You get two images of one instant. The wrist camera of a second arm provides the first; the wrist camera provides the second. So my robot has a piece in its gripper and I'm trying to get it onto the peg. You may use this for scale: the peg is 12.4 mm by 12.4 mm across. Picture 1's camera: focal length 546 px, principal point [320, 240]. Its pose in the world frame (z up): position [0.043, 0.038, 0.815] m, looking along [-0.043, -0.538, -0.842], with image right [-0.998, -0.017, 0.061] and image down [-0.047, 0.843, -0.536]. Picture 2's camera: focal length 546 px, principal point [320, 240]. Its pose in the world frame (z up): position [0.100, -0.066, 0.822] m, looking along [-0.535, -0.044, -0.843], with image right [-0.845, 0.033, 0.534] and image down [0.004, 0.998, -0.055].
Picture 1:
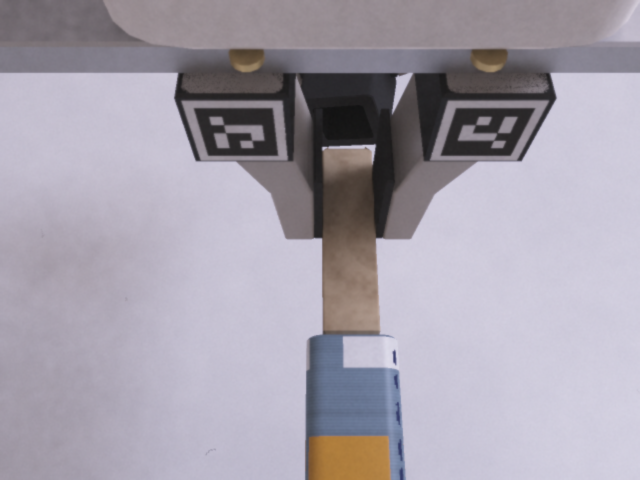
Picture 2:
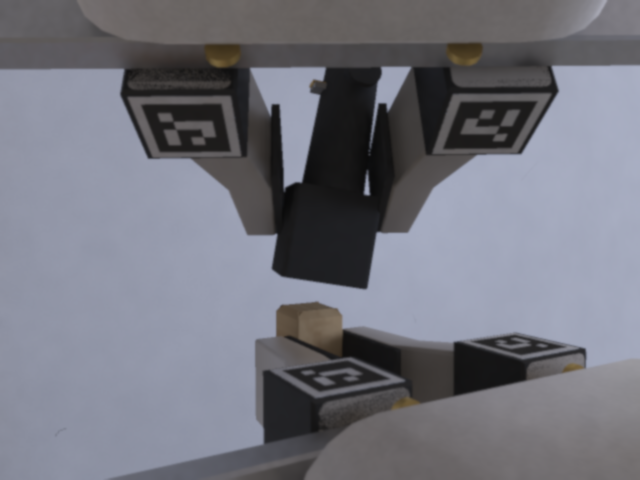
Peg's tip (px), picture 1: [345, 158]
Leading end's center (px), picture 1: [343, 123]
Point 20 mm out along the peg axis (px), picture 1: [344, 97]
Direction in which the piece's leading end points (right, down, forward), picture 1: [-0.17, 0.89, -0.42]
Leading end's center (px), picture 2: [316, 279]
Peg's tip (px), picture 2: [308, 306]
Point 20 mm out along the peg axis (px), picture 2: [309, 224]
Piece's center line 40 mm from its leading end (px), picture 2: [344, 110]
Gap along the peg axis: 7 mm
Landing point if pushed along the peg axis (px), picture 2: [316, 310]
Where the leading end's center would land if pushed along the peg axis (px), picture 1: [344, 147]
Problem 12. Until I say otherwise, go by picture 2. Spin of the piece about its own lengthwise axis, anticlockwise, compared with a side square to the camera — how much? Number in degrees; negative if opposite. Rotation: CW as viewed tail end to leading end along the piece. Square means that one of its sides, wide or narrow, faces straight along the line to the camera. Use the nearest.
12
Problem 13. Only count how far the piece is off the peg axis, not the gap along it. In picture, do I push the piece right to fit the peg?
No
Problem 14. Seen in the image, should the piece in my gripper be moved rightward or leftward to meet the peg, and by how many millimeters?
Leftward, 2 mm
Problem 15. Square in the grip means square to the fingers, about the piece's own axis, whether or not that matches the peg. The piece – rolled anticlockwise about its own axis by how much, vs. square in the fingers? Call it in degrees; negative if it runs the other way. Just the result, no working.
9
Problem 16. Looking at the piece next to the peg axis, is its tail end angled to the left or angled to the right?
Right
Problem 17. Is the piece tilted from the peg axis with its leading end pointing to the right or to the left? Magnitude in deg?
Left, 9 degrees
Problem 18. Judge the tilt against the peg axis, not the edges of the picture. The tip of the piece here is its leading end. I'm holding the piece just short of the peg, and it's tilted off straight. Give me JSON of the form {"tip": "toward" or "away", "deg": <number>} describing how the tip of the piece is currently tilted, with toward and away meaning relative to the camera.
{"tip": "toward", "deg": 4}
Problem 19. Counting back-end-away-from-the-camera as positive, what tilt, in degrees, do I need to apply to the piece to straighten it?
-4 degrees
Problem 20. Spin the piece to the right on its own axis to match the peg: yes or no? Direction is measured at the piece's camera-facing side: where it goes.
Yes
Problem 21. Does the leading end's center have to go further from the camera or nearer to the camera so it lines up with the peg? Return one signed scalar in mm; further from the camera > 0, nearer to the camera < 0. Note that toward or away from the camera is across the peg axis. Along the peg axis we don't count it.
5
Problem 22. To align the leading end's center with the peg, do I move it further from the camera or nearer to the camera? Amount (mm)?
Further, 5 mm
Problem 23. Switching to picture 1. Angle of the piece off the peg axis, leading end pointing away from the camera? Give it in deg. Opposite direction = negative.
0
